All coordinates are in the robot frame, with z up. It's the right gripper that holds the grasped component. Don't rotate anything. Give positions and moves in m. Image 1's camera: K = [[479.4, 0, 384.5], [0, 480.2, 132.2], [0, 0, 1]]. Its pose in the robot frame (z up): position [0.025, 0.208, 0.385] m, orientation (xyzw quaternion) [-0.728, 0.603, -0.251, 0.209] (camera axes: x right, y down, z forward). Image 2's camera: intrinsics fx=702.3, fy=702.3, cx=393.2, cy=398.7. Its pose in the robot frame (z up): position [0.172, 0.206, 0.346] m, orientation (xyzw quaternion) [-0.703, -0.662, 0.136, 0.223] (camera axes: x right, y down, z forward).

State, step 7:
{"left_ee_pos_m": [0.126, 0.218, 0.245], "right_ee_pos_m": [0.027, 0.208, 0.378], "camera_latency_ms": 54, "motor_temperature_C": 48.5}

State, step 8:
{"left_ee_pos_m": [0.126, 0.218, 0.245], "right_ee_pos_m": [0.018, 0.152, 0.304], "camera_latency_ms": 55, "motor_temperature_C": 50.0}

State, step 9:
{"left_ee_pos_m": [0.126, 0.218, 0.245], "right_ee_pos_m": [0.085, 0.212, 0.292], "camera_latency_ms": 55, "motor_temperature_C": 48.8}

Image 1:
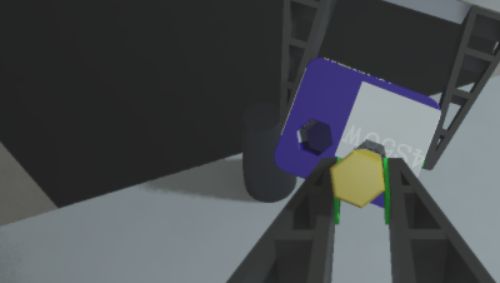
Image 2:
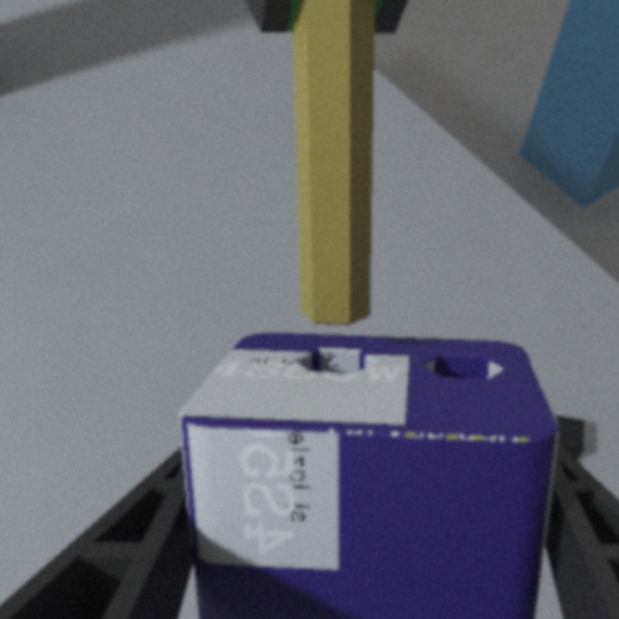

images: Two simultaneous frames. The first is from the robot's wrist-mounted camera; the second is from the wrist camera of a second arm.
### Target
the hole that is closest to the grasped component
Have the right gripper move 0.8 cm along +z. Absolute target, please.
[0.085, 0.212, 0.300]

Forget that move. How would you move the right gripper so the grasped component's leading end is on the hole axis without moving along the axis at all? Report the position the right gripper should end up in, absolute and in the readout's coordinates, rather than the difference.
[0.086, 0.212, 0.293]

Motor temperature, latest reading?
48.8 C
